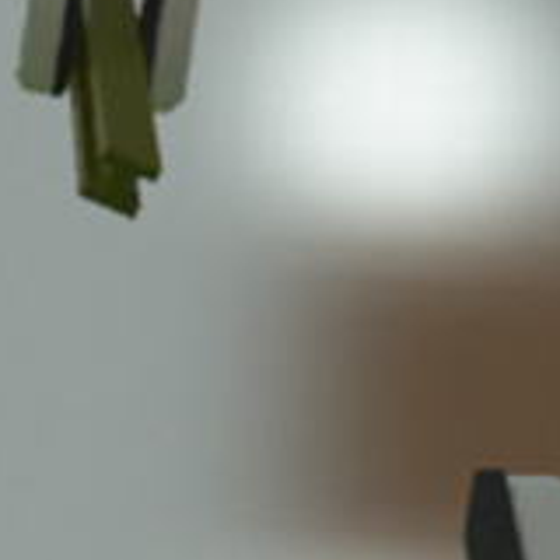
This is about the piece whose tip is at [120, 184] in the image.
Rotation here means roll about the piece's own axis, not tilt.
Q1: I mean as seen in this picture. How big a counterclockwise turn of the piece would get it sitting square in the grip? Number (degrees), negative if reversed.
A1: 15.8
